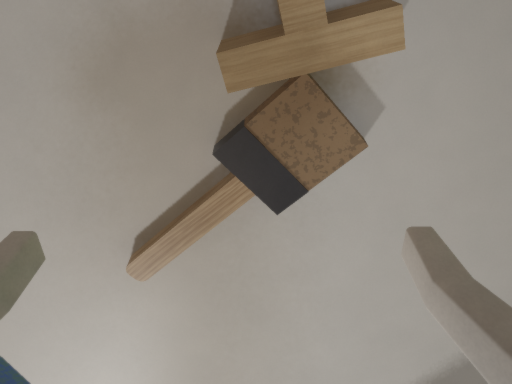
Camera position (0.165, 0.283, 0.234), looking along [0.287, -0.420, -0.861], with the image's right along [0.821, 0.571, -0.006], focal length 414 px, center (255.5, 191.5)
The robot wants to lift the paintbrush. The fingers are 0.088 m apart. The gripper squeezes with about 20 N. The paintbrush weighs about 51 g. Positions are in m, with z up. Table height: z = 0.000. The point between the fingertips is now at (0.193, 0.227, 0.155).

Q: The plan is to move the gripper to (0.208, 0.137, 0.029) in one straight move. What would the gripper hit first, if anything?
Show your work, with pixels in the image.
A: Path of the gripper's tip: (221, 244) to (179, 225)
Height above the table: 0.155 m to 0.029 m
Nothing is in the way.
Answer: Nothing
